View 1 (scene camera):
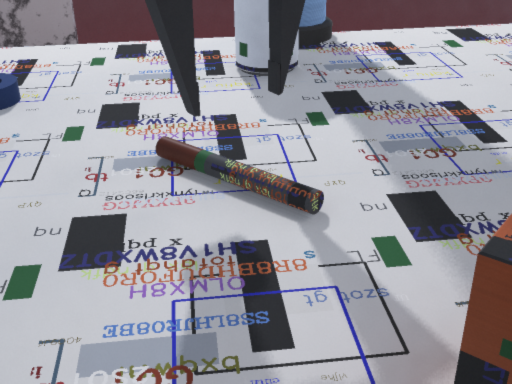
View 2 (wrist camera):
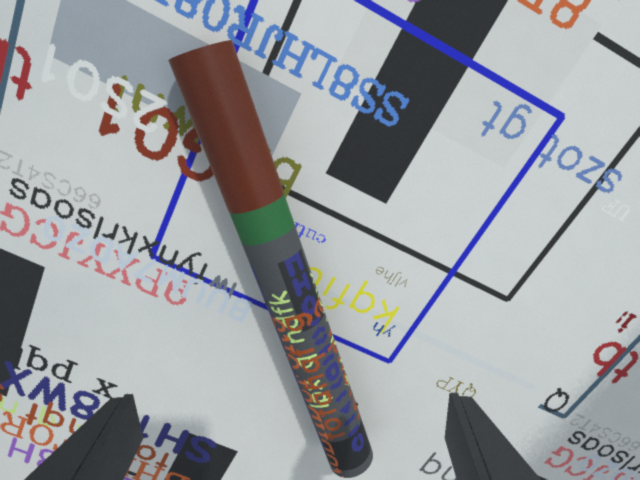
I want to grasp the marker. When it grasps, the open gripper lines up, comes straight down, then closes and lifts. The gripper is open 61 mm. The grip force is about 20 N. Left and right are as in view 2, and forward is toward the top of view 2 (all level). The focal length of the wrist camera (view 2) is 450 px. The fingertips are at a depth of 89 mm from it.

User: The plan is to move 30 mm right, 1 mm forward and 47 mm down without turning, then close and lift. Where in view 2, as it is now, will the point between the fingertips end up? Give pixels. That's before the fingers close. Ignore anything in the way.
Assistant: [408, 293]

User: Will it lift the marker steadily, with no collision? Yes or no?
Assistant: No

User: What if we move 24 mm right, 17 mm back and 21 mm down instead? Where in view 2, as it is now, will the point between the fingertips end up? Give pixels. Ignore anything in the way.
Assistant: [394, 404]
